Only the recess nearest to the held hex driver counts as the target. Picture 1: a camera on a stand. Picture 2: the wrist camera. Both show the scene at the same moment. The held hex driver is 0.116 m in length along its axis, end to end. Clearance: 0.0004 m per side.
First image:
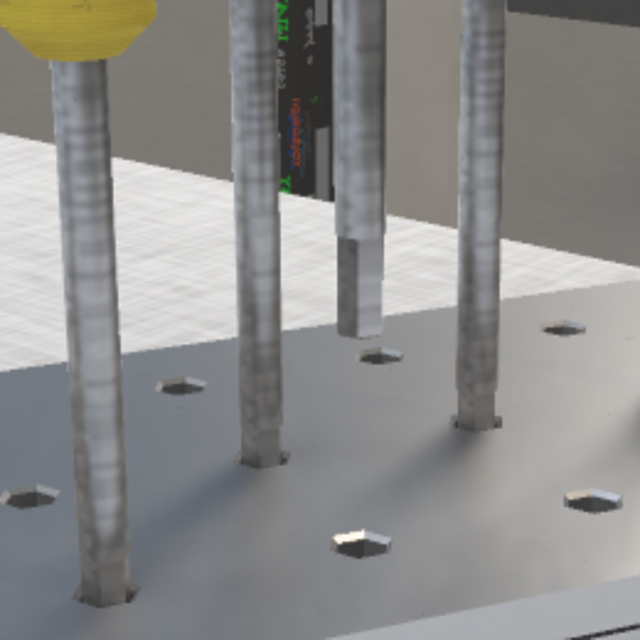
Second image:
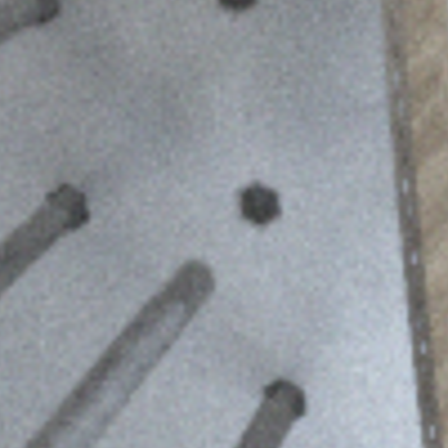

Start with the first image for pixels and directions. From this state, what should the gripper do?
It's lined up and straight, so push it straight in.
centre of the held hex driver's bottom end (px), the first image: (360, 332)
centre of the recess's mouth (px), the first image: (361, 544)
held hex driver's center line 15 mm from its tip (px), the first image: (360, 181)
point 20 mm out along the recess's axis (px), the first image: (360, 356)
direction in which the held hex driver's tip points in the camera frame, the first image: [0.01, 0.93, 0.36]
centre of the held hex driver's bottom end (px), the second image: (197, 277)
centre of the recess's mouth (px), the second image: (257, 206)
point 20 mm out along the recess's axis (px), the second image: (204, 269)
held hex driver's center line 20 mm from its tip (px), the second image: (131, 356)
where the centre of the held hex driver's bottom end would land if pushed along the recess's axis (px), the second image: (256, 205)
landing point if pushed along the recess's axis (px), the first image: (360, 544)
